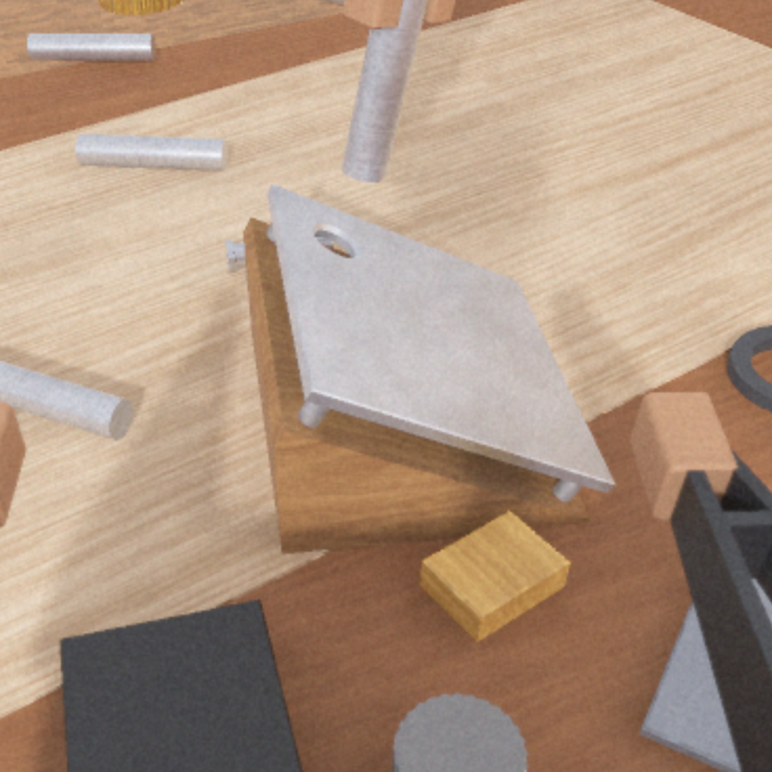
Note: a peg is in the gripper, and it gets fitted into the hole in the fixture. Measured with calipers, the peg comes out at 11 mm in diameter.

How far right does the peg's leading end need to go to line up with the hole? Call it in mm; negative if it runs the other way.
+2.6
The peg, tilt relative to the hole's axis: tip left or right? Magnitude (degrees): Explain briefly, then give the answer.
Tip at (363, 172)
30 mm back along its center line: (391, 44)
If it were straight, that would be at (426, 58)
The difference has a component of 37.5 px left
At about 4.51 px/mm, that's 37.5 / 4.51 = 8.3 mm
Its tail end leans asin(8.3 / 30) = 16° that way, so its tip points right
Answer: Right, 16°
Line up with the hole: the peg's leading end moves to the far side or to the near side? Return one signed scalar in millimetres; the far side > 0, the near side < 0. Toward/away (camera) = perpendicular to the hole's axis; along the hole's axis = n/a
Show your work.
Tip at (363, 172), hole at (337, 240)
Gap along the axis ≈ 18.0 mm
Pushed straight in, it lands at (329, 233)
Its miss has a component of 2.5 px to the far side
Scale that way ≈ 1.65 px/mm
Offset = 2.5 / 1.65 = 1.5 mm
Answer: -1.5
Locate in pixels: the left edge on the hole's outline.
(316, 228)
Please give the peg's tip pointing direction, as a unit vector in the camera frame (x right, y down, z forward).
[-0.18, 0.77, 0.61]
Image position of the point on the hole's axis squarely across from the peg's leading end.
(371, 180)
